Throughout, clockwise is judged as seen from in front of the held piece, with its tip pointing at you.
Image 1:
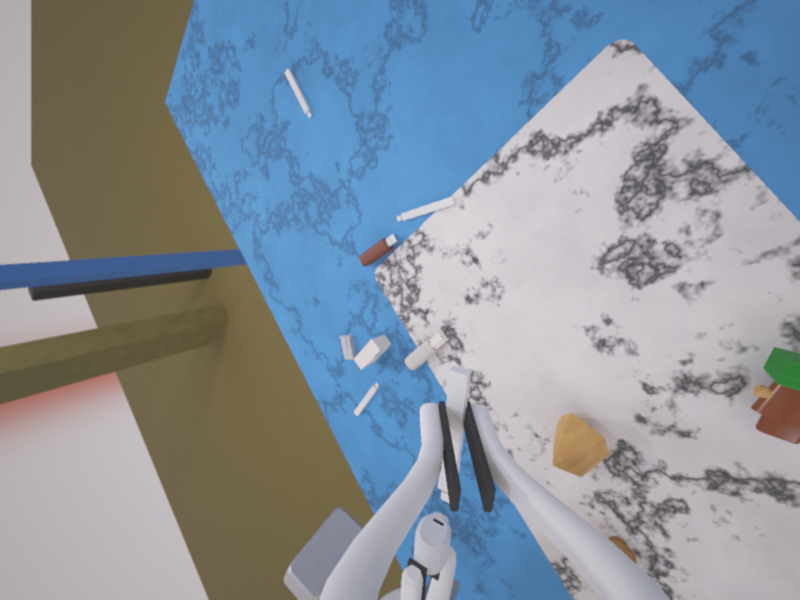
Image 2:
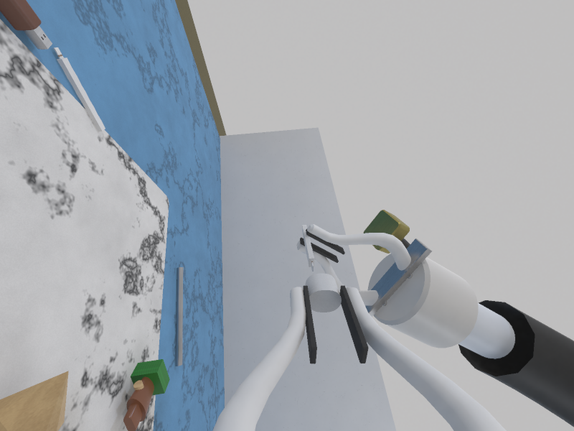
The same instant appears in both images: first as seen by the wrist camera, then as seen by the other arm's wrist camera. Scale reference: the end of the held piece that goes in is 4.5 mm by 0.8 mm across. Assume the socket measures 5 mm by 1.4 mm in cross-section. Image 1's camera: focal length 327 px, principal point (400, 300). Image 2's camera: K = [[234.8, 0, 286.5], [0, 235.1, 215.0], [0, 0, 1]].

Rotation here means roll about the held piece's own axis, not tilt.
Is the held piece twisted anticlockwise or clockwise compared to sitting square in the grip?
anticlockwise
